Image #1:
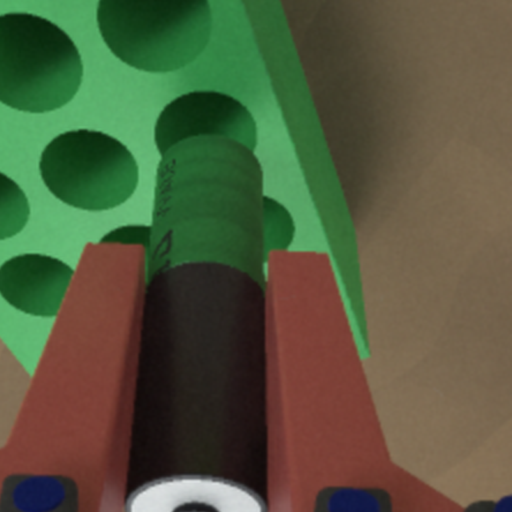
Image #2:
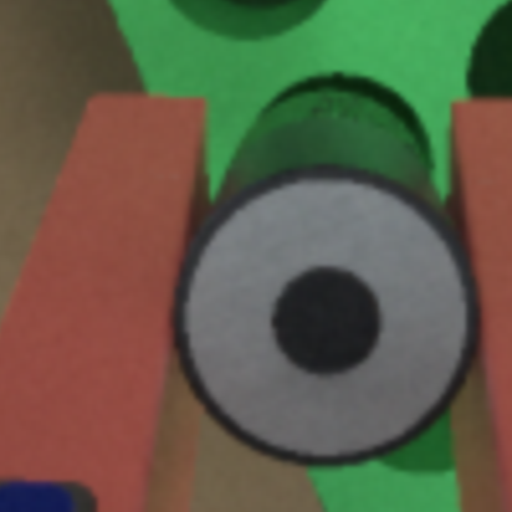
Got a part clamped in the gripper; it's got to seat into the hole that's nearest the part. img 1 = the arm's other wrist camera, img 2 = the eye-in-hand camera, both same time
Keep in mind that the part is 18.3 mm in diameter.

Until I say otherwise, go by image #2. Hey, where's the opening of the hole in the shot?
[338, 167]
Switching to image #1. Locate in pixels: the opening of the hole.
[205, 136]
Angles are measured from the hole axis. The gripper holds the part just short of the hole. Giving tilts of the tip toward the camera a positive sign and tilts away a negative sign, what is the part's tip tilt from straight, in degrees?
+2.8°
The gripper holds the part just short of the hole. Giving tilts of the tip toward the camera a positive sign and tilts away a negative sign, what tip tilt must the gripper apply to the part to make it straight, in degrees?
-2.8°
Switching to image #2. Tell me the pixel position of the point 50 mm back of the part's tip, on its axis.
[327, 277]
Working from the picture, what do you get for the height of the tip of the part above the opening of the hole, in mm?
11.9 mm
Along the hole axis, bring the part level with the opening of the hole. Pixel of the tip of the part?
[327, 169]
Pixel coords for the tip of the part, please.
[328, 189]
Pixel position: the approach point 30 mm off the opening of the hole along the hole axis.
[341, 224]
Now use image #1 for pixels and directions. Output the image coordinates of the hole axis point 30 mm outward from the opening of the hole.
[199, 247]
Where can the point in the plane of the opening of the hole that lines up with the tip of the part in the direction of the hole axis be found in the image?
[211, 136]
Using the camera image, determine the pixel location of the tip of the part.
[209, 176]
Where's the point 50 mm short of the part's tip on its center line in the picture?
[200, 416]
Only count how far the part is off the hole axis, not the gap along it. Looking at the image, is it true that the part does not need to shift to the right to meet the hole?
Yes
